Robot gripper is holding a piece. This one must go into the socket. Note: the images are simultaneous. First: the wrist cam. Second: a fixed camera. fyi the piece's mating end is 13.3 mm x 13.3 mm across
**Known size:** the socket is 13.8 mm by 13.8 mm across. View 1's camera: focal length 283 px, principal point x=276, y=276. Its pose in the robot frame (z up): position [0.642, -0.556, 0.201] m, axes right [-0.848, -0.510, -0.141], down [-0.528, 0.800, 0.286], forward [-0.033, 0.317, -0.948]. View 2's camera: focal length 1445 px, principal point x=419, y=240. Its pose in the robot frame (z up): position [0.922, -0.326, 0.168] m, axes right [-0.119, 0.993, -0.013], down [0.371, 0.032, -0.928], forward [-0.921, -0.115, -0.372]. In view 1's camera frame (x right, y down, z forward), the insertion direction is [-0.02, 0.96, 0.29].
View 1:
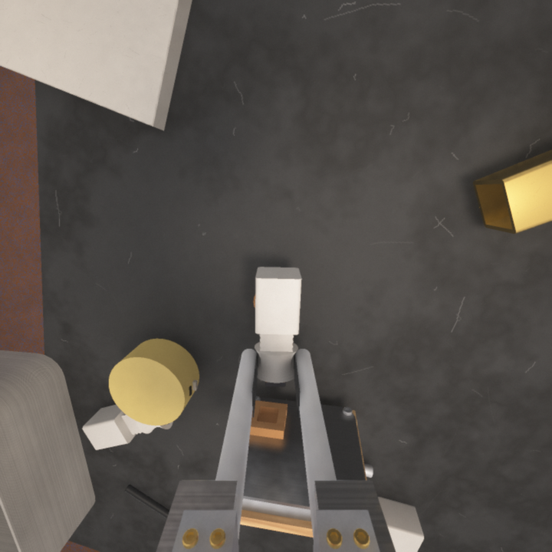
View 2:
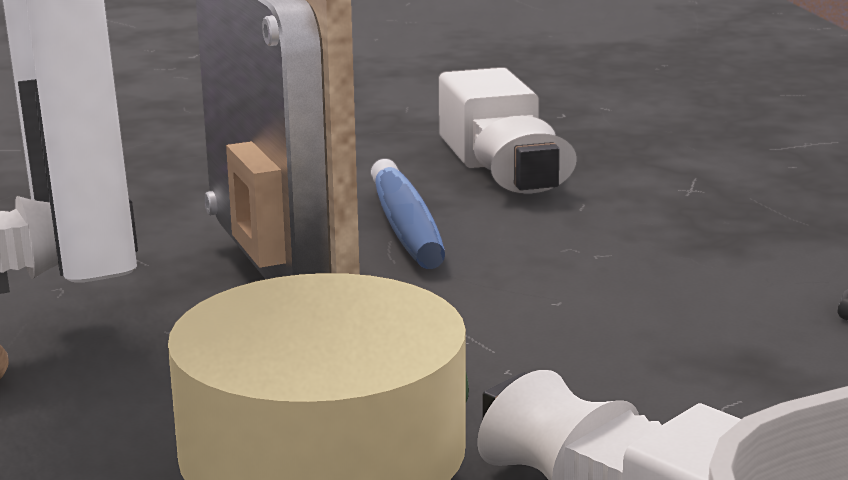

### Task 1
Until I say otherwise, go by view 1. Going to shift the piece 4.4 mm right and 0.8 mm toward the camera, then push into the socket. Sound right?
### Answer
Not yet. That move goes the wrong way. Roll the piece 8° clockwise, as seen from its tail end. Shift the piece 4.4 mm left and 0.8 mm toward the camera. Then push it straight in.

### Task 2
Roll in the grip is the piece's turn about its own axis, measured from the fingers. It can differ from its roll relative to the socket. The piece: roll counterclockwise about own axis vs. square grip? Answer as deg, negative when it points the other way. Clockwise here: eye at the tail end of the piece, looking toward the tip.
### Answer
0

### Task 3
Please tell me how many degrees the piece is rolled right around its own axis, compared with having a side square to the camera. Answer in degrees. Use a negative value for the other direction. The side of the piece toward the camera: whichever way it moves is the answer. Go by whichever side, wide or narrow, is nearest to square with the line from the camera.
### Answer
1
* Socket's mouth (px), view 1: x=268, y=414
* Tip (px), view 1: x=275, y=380
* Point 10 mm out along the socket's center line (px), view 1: x=268, y=402
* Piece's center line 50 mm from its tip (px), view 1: x=277, y=312
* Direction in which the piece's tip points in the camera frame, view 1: [-0.02, 0.96, 0.29]
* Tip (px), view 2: x=130, y=221
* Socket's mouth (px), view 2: x=242, y=205
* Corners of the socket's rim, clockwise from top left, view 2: x=233, y=171, x=248, y=187, x=251, y=240, x=236, y=221
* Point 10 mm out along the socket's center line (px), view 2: x=203, y=211
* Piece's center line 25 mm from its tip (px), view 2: x=27, y=237
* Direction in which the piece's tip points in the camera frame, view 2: [0.92, -0.16, 0.36]
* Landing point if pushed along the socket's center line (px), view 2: x=238, y=205
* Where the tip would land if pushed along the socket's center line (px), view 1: x=274, y=413
